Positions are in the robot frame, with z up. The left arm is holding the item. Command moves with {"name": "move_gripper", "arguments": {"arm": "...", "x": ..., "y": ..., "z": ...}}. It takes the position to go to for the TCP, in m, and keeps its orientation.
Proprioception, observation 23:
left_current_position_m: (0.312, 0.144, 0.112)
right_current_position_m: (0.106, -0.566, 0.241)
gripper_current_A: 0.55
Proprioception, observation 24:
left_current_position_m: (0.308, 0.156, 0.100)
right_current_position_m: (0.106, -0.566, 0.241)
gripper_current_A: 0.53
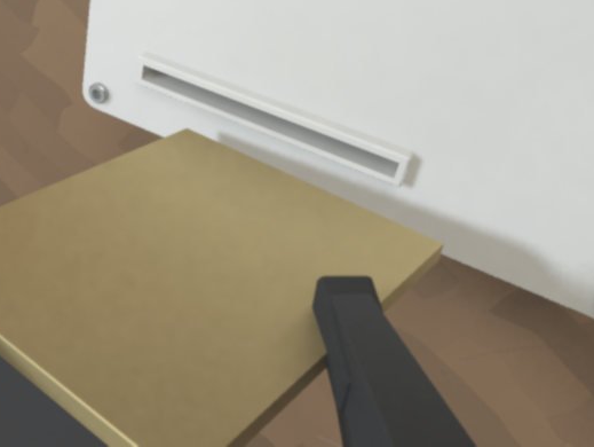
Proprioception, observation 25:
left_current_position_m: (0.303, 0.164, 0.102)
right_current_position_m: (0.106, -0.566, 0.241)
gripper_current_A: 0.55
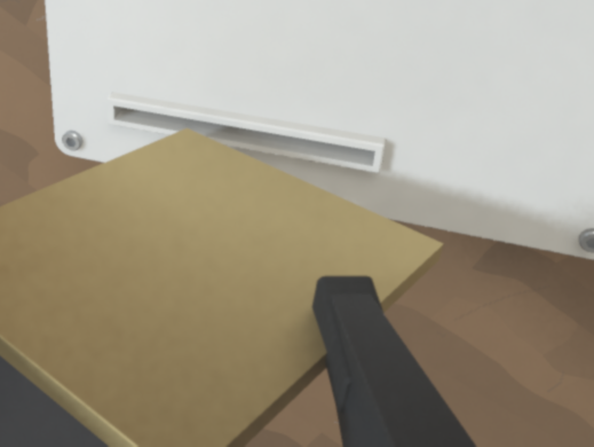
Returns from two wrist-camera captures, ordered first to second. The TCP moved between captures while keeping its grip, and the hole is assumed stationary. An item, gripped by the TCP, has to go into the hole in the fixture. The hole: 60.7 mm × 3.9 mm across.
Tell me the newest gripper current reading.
0.55 A

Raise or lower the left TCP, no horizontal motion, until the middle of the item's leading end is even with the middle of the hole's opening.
{"name": "move_gripper", "arguments": {"arm": "left", "x": 0.303, "y": 0.164, "z": 0.087}}
